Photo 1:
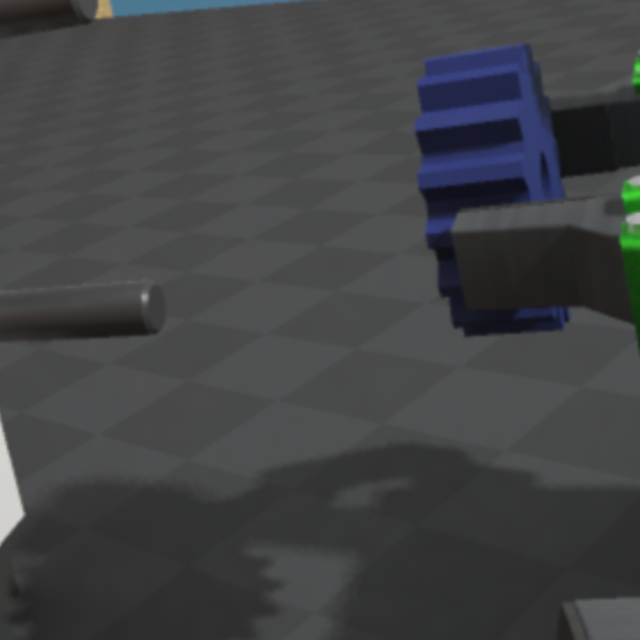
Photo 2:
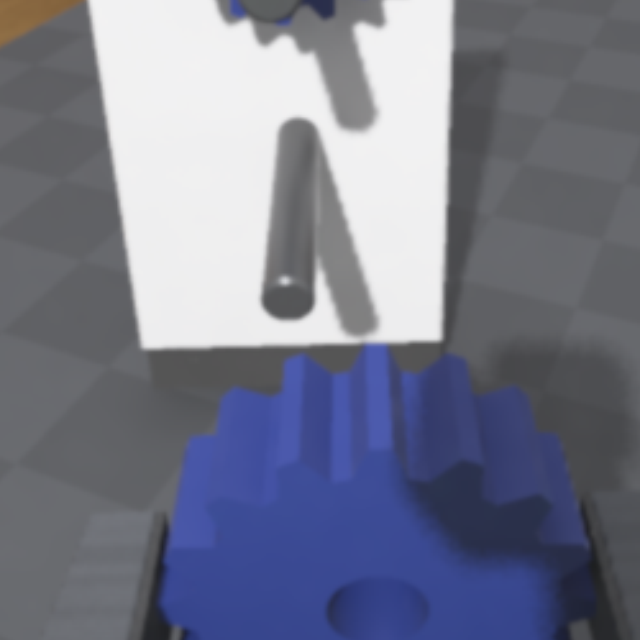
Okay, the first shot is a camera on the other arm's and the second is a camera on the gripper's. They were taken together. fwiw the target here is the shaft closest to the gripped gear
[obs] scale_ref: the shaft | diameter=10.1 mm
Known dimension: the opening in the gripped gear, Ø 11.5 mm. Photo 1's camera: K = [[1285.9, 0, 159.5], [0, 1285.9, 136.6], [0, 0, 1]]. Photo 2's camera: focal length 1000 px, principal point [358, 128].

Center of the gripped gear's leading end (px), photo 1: [451, 195]
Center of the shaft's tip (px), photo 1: [157, 307]
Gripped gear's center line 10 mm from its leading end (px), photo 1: [509, 188]
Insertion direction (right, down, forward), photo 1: [-0.91, 0.11, 0.39]
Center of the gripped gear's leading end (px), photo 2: [373, 496]
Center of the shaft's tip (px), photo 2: [288, 302]
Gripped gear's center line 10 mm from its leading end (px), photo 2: [375, 564]
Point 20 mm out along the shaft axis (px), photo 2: [283, 381]
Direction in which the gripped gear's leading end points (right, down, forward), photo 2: [-0.01, -0.46, 0.89]
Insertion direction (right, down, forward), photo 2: [-0.02, -0.48, 0.88]
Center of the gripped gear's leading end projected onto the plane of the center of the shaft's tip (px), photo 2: [362, 246]
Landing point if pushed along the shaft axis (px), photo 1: [168, 222]

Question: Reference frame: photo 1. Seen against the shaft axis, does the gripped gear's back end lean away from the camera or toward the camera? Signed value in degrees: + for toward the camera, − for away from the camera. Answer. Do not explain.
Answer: +1

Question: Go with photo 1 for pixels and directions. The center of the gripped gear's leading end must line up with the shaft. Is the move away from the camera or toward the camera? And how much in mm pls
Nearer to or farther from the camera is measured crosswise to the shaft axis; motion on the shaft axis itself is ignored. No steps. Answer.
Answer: 9 mm toward

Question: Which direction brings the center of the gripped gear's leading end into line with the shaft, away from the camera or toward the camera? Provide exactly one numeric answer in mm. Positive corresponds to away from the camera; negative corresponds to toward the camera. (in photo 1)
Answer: -9

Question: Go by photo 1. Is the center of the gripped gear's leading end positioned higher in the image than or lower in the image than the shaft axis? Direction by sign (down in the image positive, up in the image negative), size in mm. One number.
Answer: -16

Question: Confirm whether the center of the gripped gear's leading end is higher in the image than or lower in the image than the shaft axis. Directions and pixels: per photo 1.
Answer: Higher

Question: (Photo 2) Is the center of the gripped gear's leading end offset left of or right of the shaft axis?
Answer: Right

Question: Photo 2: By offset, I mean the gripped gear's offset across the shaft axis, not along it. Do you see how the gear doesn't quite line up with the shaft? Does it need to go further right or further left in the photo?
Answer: It needs to go further left.
